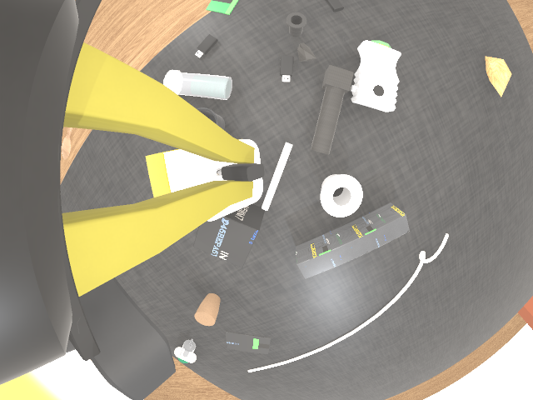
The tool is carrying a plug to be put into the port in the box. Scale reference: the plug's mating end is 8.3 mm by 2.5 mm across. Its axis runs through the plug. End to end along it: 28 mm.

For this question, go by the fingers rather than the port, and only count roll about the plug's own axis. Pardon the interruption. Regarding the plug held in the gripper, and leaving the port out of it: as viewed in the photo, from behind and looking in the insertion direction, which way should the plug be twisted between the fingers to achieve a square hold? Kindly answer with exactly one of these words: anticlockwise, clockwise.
clockwise
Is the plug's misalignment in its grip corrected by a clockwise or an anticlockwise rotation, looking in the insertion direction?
Clockwise
